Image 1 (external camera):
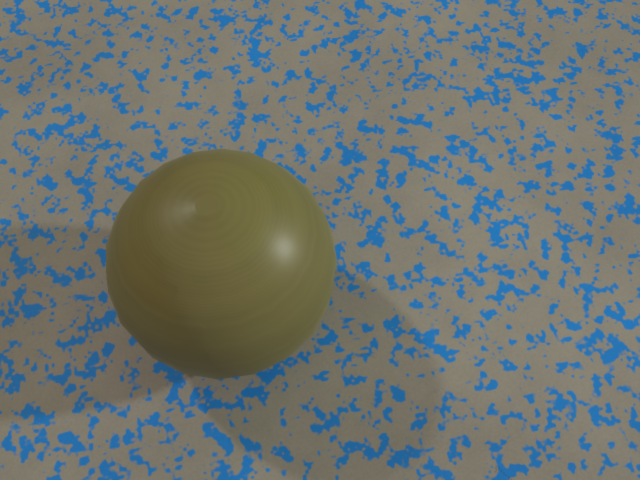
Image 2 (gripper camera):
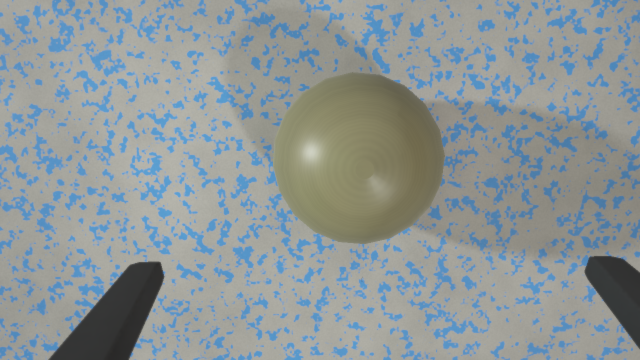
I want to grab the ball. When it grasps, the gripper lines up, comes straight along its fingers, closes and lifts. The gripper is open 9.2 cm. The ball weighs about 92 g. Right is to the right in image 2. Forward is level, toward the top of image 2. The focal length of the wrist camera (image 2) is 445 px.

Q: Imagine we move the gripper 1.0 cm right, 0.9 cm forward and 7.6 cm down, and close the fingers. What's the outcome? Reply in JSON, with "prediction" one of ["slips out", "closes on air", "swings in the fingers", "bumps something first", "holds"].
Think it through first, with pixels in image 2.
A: Open fingertips: (257, 179) and (498, 175)
Their height above the table: 4.1 cm
Way in: clear.
The fingers overlap it by 2.4 cm from their tips.
Width at the pads: 6.2 cm
Once gripped, the pads press on it about 15° from head-on.
Weight: about 92 g
Center of mass: (357, 158)
The pads can hold that.
Answer: {"prediction": "holds"}

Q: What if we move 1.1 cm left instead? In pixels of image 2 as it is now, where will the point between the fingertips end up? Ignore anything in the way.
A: (321, 267)

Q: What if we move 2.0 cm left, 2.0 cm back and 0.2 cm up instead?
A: (282, 358)

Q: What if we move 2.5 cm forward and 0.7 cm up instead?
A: (379, 158)

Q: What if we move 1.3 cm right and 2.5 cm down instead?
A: (411, 235)

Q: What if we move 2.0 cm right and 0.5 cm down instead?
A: (458, 259)
